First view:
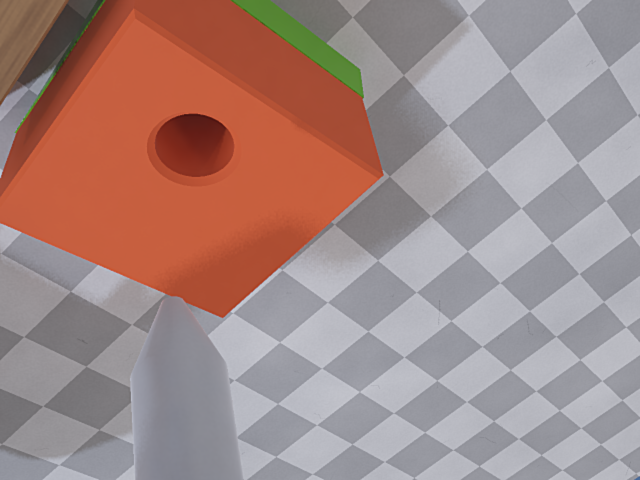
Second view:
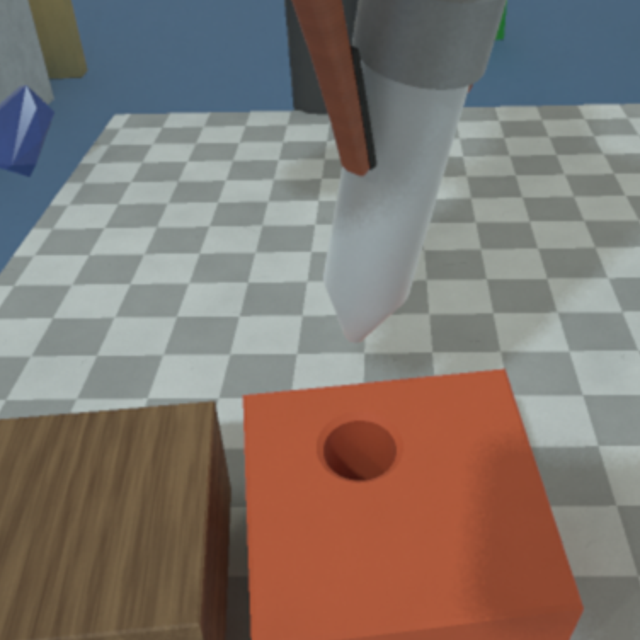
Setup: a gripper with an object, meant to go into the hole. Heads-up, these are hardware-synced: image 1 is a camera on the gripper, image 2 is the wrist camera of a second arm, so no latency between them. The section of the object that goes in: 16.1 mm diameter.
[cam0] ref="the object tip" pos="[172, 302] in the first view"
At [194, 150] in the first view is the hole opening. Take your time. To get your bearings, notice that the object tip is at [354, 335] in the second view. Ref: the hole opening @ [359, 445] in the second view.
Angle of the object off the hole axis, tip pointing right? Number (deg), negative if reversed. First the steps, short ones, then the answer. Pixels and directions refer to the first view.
Tip at [172, 302]
20 mm back along its center line: [182, 404]
If it were straight, that would be at [167, 398]
The difference has a component of 15.8 px right
At about 6.3 px/mm, that's 15.8 / 6.3 = 2.5 mm
Its rear end leans asin(2.5 / 20) = 7° that way, so its tip points left
Final answer: -7

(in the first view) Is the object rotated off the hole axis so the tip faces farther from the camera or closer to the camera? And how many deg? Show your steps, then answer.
Tip at [172, 302]
20 mm back along its center line: [182, 404]
If it were straight, that would be at [167, 398]
The difference has a component of 7.4 px farther from the camera
At about 3.37 px/mm, that's 7.4 / 3.37 = 2.2 mm
Its rear end leans asin(2.2 / 20) = 6° that way, so its tip points closer to the camera
Final answer: Closer, 6°

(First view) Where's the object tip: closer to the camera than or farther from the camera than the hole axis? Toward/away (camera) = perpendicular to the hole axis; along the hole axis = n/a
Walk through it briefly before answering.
The first view: tip at [172, 302], hole at [194, 150]
The second view: tip at [354, 335], hole at [359, 445]
Let g be the gap along the axis, d the offset away from the first view's camera, and s the offset to the right in the first view
s ≈ -2.9 mm
In the first view it looks 27.6 mm out along the axis: 0.6 g + 0.8 d + 0.01 s = 27.6
In the second view it looks 21.7 mm out along the axis: 0.58 g - 0.64 d + 0.5 s = 21.7
Solving: g = 42.7 mm, d = 2.5 mm
Final answer: Farther

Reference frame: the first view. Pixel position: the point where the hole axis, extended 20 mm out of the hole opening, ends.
[192, 210]

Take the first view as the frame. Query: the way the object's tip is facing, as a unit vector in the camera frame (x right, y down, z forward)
[-0.21, -0.78, 0.59]

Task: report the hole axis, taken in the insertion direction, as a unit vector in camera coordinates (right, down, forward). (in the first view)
[-0.11, -0.70, 0.70]

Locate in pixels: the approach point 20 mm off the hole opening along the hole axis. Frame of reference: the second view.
[359, 392]

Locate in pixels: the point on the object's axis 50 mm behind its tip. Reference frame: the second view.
[406, 110]

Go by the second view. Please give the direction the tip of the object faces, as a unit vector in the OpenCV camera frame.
[-0.16, 0.65, 0.74]

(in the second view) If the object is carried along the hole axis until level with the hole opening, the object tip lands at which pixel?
[356, 458]

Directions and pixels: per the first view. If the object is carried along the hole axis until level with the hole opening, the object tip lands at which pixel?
[181, 158]
